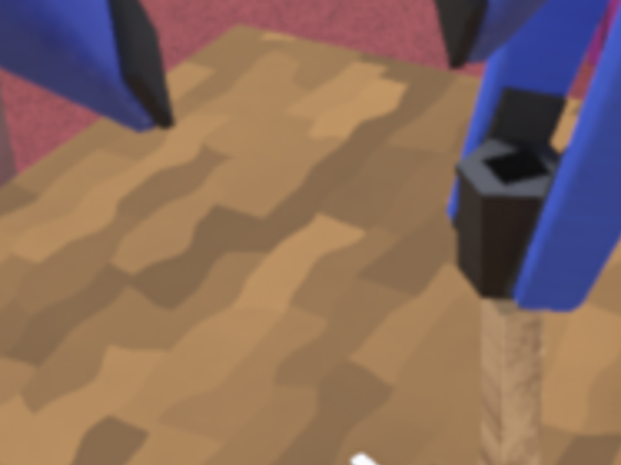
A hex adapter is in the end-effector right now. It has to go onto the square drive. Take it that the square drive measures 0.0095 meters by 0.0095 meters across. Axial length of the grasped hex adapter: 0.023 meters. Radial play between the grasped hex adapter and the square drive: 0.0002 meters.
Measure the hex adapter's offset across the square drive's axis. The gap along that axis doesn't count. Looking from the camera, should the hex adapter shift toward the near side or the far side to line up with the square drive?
Far side
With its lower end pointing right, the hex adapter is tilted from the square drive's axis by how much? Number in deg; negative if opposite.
0.0
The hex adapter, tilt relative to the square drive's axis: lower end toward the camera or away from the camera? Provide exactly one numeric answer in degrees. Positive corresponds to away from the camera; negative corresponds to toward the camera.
0.0
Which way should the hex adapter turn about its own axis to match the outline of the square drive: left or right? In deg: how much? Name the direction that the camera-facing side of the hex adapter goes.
0.0°
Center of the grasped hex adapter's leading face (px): (514,271)
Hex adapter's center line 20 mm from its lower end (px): (516,181)
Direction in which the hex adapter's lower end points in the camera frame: [0.05, 0.87, 0.50]
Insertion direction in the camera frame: [0.05, 0.87, 0.50]
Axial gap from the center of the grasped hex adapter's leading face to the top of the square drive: 7.3 mm
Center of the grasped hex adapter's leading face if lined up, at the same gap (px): (514,266)
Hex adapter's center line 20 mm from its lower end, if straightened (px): (516,181)
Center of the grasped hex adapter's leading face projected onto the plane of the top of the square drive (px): (513,302)
